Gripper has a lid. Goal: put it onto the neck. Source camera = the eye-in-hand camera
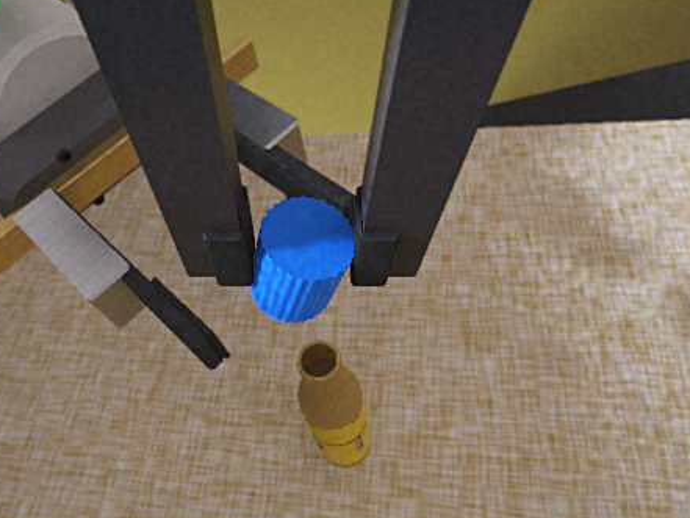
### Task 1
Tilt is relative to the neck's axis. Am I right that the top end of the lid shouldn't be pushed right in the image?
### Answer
Yes

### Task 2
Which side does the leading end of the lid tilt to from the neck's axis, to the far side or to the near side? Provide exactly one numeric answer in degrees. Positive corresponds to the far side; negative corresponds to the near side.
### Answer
10.7

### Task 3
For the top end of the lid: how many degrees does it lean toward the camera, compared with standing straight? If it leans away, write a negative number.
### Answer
+10.7°

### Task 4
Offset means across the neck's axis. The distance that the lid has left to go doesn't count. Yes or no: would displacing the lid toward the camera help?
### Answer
Yes

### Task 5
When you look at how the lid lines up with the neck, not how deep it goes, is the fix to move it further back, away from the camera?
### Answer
No

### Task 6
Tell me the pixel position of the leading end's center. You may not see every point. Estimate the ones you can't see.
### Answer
(290, 284)

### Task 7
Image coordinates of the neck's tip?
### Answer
(318, 360)

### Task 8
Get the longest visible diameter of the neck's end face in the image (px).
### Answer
44 px

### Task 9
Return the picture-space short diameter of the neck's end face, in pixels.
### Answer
40 px

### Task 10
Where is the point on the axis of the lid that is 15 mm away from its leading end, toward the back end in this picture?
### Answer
(302, 252)

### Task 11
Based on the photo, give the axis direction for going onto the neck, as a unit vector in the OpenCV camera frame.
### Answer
[0.16, 0.50, 0.85]

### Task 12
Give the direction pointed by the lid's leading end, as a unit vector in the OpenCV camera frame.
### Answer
[-0.19, 0.42, 0.89]

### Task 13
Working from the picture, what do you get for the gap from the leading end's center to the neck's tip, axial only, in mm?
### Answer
41.8 mm

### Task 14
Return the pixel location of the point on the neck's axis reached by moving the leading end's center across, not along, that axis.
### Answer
(295, 287)

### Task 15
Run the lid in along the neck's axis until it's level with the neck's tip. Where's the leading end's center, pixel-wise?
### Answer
(314, 357)

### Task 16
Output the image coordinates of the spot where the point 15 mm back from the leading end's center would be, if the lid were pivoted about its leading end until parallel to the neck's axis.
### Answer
(278, 247)
